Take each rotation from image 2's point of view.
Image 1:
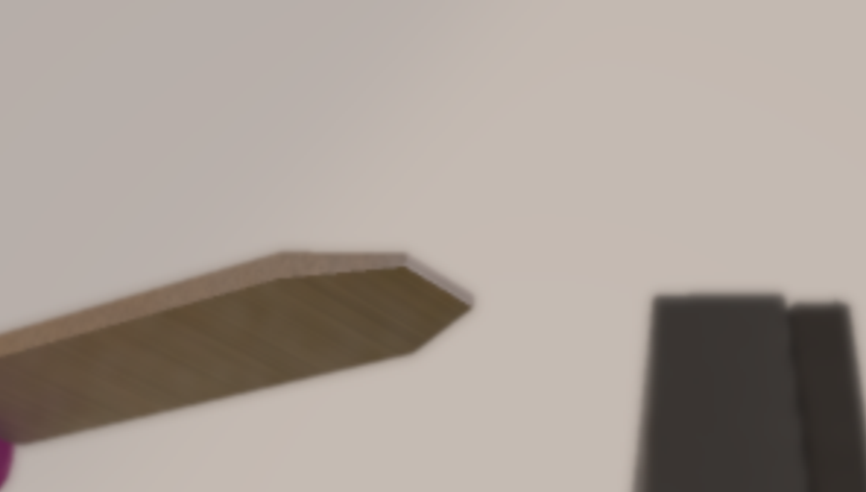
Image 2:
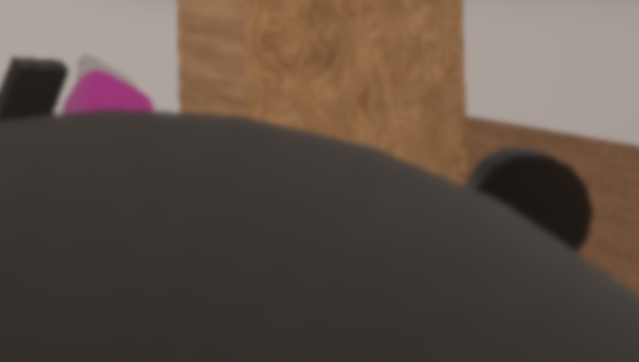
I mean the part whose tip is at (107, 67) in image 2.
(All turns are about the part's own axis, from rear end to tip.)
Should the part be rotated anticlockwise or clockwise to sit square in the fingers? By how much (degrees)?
Anticlockwise, 32 degrees
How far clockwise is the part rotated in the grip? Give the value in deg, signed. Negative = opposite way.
32
